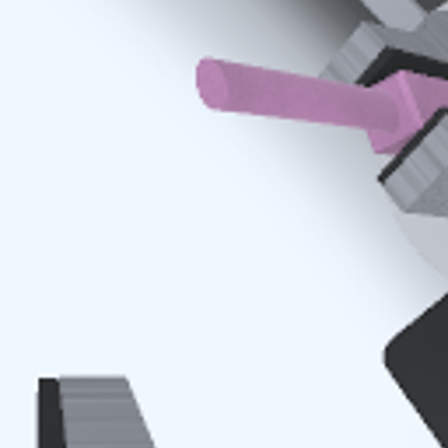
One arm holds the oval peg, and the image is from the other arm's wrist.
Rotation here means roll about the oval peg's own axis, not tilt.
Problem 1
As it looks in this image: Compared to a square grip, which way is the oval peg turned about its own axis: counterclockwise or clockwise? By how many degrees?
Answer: Clockwise, 20°

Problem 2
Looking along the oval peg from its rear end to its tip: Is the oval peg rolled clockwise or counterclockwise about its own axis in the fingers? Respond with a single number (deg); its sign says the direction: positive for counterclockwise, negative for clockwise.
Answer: +20

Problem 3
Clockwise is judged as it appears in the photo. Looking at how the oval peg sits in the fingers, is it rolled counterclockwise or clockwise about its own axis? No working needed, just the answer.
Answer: Clockwise
